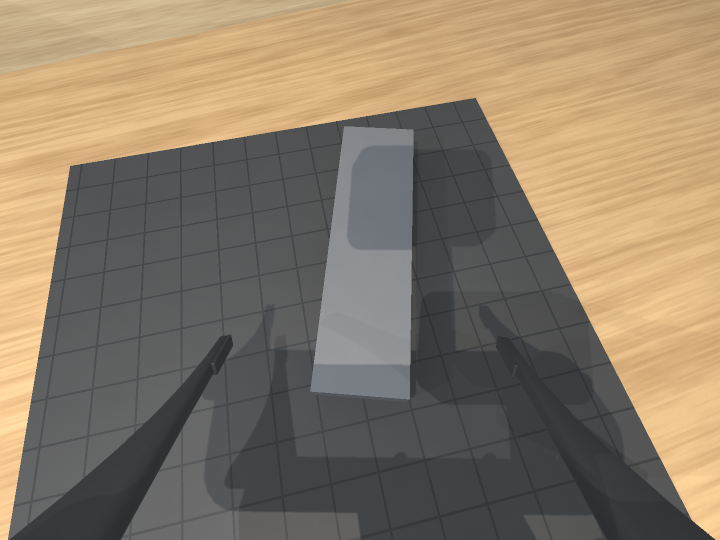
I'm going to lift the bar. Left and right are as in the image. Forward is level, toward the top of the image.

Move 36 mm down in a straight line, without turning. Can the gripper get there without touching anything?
Yes.
